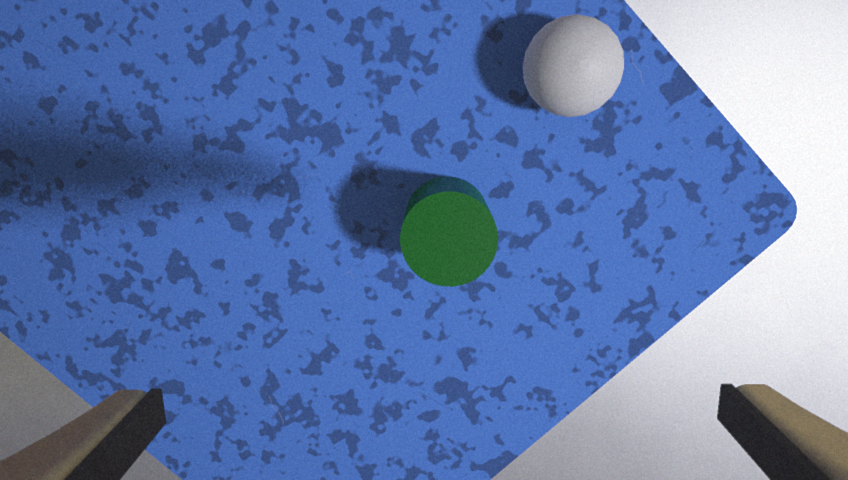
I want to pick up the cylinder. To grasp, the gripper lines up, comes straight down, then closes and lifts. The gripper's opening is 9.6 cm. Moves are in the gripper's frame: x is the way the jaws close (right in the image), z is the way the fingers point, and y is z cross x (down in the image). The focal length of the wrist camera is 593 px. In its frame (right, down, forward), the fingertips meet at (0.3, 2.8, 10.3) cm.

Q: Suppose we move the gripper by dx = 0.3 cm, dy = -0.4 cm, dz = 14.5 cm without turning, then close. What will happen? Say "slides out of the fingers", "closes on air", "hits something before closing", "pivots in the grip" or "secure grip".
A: secure grip
